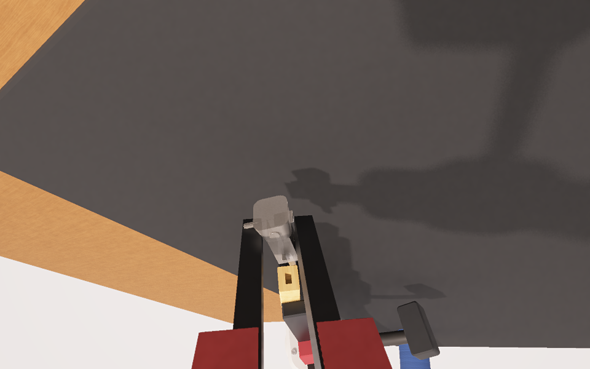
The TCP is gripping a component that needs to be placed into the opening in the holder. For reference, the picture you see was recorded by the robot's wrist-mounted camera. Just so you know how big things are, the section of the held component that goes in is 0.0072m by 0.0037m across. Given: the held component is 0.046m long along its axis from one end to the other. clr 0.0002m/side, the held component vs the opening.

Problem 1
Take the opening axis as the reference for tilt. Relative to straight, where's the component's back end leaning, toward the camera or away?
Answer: It's leaning away from the camera.
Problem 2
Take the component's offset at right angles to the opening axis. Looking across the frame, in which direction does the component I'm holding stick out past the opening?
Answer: To the right.
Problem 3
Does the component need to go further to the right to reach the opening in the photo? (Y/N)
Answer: N
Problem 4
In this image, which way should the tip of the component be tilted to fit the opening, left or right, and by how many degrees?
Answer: Left, 11.7 degrees
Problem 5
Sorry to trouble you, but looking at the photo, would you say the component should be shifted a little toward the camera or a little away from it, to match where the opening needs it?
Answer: toward
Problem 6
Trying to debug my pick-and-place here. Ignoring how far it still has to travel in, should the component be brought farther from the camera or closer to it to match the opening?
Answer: Closer
